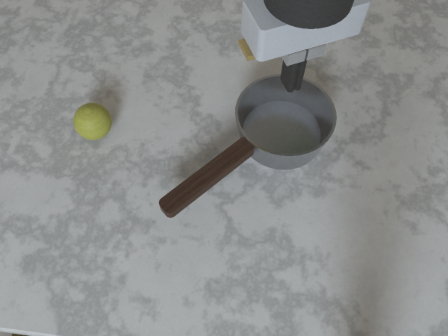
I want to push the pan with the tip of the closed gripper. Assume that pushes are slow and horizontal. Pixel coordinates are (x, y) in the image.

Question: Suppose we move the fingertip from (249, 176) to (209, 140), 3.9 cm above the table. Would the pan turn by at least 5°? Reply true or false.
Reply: true
